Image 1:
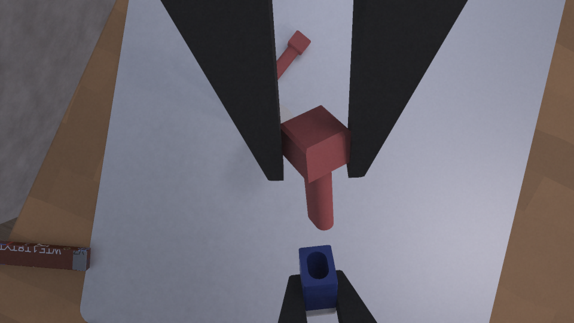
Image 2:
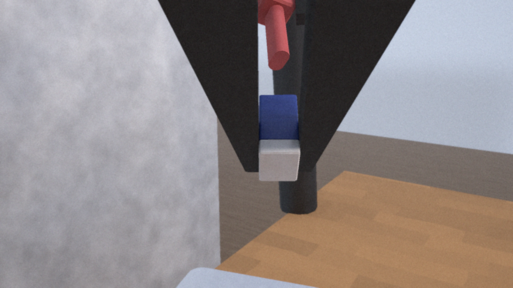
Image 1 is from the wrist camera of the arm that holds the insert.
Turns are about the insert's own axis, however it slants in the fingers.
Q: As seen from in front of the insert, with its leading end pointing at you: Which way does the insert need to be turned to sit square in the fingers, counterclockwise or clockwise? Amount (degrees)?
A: counterclockwise, 30 degrees
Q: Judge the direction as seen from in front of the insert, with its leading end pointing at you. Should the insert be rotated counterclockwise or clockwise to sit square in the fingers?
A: counterclockwise
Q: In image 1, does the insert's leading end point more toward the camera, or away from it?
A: away
